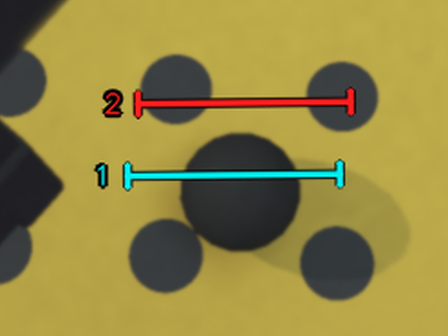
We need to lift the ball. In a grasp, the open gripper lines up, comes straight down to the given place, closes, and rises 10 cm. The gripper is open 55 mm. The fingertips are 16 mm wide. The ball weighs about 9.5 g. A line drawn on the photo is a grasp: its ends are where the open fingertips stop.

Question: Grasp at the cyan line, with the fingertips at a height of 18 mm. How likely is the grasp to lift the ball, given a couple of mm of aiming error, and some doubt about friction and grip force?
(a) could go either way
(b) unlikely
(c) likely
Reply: c
